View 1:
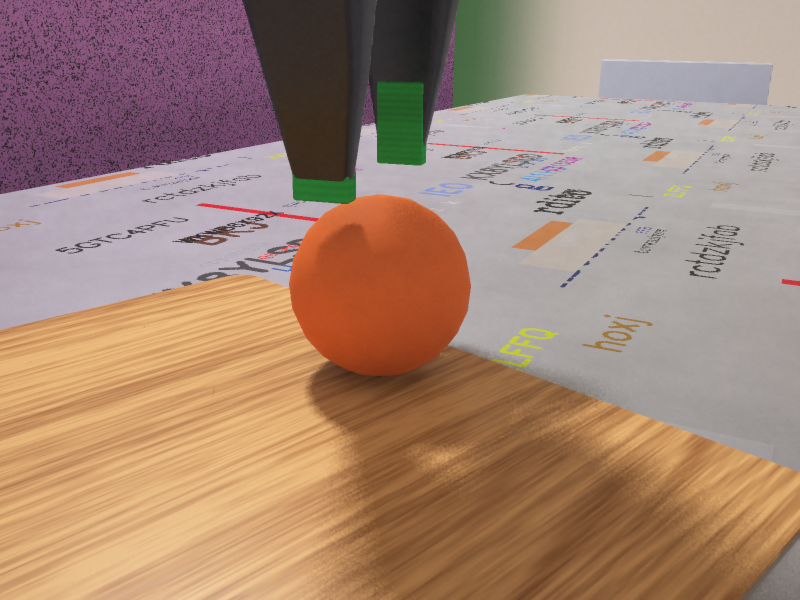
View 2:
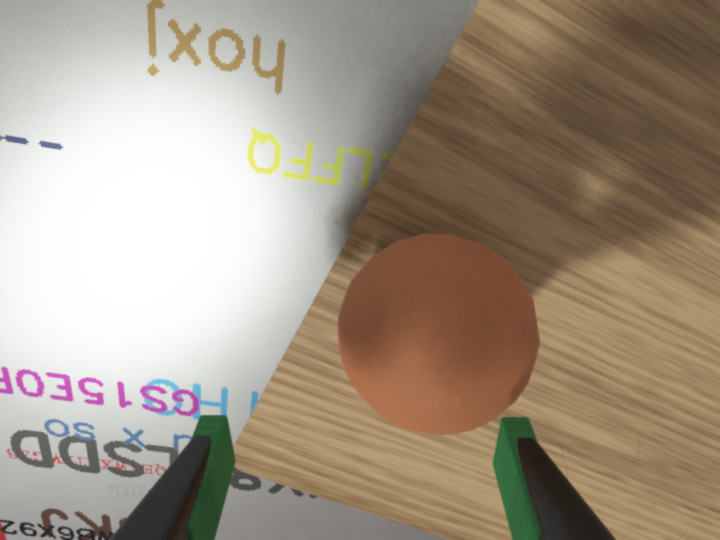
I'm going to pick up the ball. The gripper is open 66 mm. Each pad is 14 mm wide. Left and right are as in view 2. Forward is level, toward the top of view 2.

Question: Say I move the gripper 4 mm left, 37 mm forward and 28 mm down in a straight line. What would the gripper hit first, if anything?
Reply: The ball
